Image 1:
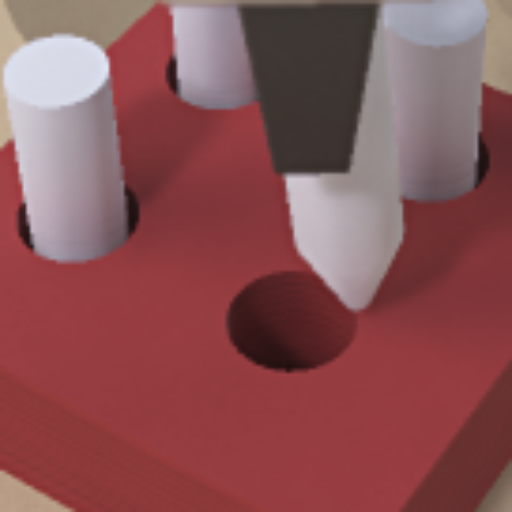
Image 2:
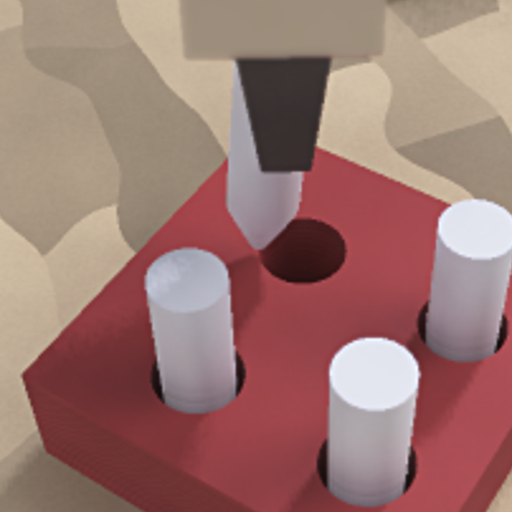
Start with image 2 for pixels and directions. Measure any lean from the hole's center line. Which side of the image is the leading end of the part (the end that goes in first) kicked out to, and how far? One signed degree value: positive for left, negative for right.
5°

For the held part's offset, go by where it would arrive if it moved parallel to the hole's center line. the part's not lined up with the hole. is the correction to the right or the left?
to the right

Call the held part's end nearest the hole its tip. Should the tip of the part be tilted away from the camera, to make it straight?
No
